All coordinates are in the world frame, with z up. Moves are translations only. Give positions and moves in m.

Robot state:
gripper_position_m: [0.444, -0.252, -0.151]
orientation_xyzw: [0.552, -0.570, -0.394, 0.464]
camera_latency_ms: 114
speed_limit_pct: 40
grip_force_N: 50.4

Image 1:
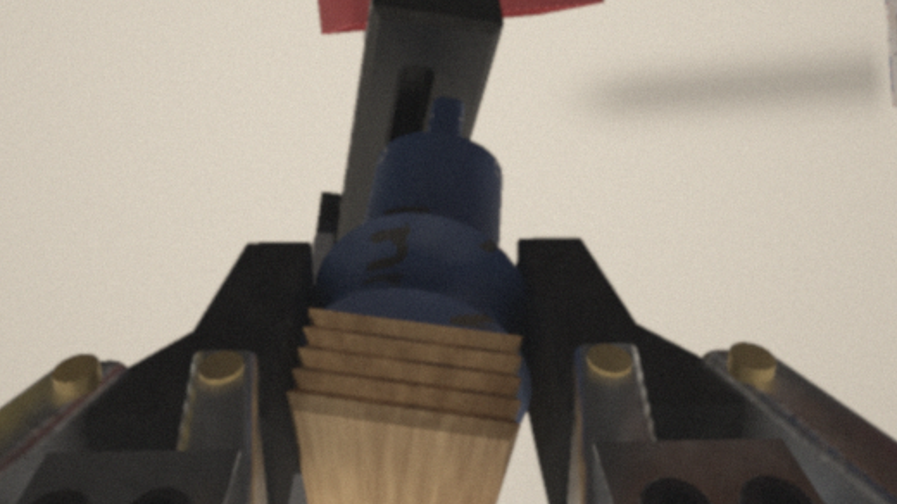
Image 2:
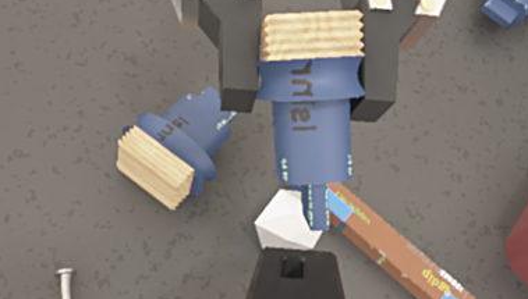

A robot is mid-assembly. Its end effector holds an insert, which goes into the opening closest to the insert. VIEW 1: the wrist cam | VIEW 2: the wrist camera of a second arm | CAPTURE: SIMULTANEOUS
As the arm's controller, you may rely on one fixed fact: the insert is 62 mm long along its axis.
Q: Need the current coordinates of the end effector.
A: [0.444, -0.252, -0.151]
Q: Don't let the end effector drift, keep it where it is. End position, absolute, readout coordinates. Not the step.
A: [0.444, -0.252, -0.151]
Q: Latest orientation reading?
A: [0.552, -0.570, -0.394, 0.464]
